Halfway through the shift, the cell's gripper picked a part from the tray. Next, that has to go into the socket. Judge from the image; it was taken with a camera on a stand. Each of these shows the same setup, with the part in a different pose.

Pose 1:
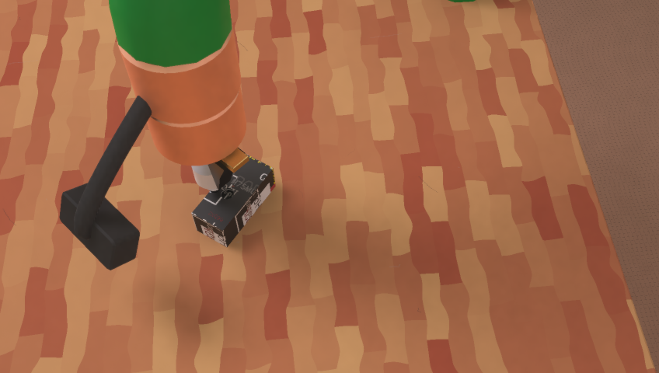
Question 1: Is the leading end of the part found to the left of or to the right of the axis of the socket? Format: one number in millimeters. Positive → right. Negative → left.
-8.9

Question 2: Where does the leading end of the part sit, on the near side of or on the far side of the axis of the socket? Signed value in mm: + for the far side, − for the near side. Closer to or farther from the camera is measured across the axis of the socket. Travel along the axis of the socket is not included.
5.9

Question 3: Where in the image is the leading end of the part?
(214, 188)

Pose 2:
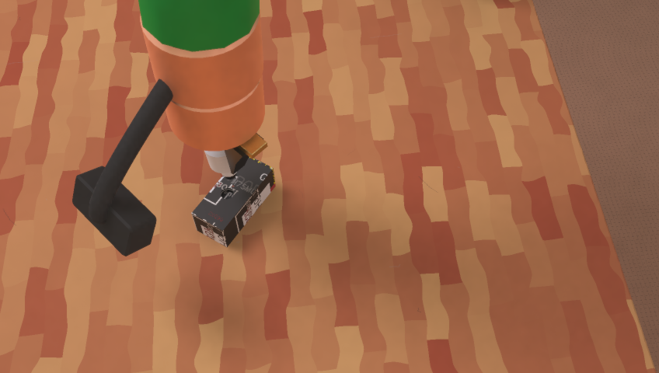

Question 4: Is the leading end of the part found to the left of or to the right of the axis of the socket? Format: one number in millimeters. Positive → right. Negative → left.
6.1

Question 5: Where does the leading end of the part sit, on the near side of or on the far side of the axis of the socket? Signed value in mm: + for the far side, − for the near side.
3.4

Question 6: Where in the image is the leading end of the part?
(230, 175)

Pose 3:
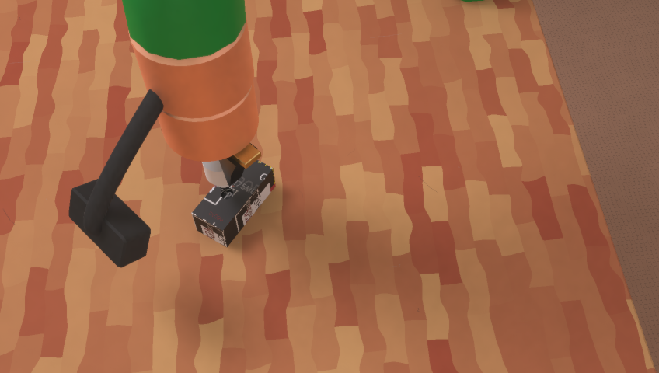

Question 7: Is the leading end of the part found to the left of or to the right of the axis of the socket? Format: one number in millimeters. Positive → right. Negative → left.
0.0

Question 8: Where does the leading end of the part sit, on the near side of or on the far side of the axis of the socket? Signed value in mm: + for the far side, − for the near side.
0.0

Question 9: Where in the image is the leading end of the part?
(225, 184)

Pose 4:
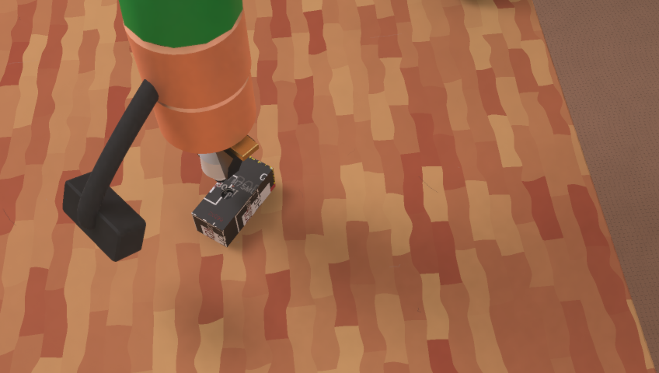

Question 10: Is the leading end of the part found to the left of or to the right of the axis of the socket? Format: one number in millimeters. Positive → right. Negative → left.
-2.4

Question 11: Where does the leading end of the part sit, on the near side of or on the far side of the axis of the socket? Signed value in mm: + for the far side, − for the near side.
-0.3

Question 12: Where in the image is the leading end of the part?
(220, 177)

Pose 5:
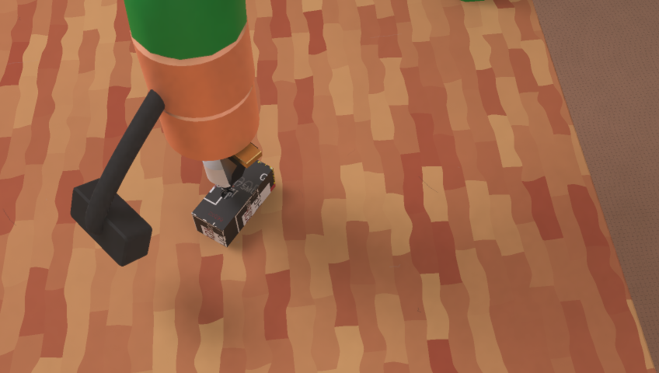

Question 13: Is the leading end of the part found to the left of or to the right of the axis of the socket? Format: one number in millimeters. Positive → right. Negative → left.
1.4

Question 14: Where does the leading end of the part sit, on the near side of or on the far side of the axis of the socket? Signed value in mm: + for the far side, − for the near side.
0.8

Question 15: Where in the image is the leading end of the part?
(227, 185)

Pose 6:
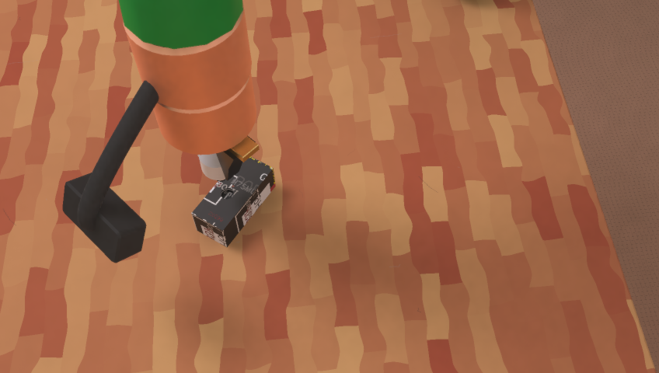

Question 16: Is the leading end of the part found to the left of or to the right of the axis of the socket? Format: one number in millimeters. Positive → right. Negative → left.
-1.9

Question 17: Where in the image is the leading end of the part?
(220, 176)

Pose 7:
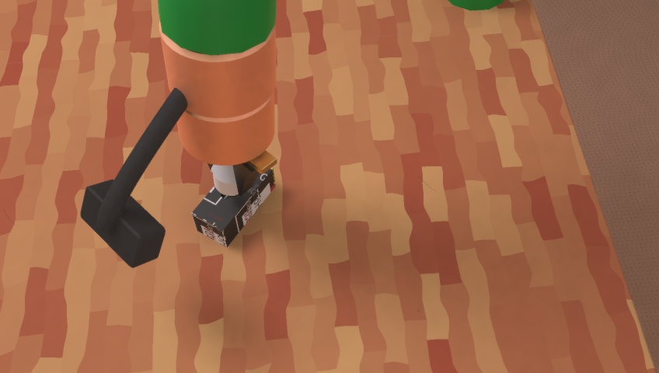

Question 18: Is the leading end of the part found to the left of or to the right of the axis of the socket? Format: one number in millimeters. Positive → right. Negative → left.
4.1

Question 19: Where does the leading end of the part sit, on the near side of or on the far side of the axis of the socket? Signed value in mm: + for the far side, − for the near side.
-4.6

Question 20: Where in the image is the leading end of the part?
(232, 192)

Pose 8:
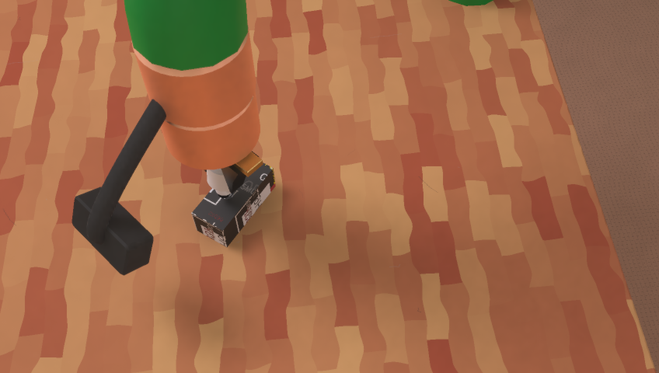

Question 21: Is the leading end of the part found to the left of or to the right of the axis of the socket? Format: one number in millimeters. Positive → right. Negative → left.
-2.8

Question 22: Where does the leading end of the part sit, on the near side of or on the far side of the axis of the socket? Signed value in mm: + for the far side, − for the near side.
-4.0

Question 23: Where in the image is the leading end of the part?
(223, 193)
